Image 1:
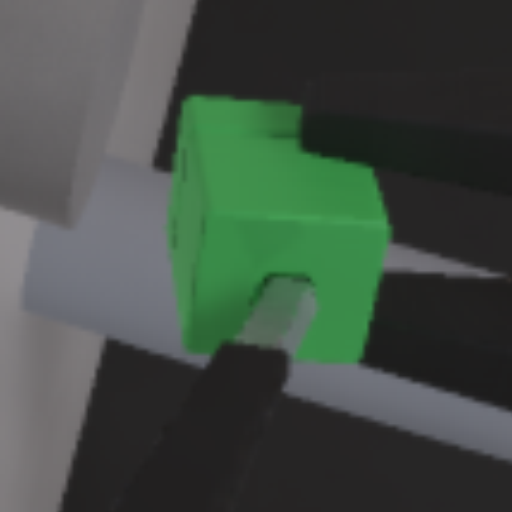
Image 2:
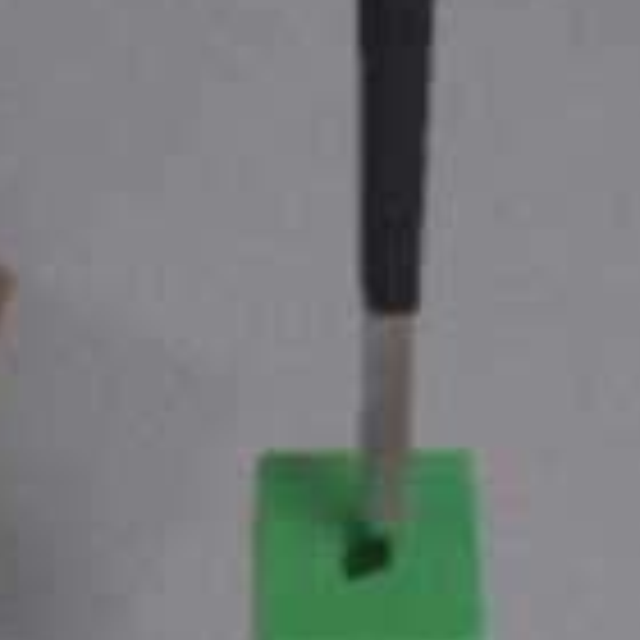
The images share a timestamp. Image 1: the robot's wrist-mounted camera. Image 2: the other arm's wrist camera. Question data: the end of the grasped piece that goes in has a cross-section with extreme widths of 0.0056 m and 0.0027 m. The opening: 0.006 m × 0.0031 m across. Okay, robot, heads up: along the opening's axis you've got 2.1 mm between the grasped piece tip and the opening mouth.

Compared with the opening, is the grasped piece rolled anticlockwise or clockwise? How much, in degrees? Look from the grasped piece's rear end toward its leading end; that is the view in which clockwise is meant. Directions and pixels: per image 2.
Anticlockwise, 5.4°
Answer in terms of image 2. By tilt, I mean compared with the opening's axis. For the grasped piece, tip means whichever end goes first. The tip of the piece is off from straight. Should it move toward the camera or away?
away
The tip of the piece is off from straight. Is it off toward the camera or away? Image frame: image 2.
toward
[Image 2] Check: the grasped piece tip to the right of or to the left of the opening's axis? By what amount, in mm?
Right, 1.2 mm
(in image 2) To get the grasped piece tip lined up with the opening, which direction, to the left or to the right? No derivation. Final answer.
Left
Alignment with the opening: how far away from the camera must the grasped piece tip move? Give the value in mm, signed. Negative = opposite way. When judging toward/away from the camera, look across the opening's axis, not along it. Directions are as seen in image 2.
0.1
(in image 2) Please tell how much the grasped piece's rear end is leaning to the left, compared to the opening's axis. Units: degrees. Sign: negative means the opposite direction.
-2.2
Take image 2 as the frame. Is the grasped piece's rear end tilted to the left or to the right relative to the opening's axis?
Right
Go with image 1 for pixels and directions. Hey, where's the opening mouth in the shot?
[284, 291]
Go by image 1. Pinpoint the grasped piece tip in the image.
[290, 292]
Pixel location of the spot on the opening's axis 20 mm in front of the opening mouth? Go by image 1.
[311, 412]
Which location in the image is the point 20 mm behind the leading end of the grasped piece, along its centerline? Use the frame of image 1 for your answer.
[236, 392]
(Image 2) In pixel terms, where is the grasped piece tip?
[384, 518]
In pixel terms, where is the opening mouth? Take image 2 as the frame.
[366, 542]
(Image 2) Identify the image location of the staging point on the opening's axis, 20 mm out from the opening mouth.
[359, 285]
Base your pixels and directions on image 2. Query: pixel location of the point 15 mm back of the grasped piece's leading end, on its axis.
[389, 280]
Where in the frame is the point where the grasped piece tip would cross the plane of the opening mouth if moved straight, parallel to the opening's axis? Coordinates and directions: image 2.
[384, 542]
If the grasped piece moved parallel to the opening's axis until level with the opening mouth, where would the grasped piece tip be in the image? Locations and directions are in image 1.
[287, 280]
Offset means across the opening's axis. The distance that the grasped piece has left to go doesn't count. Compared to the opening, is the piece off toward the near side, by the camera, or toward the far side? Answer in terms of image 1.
Toward the near side, 1.1 mm.
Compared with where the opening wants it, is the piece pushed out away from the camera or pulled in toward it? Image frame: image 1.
Pulled in
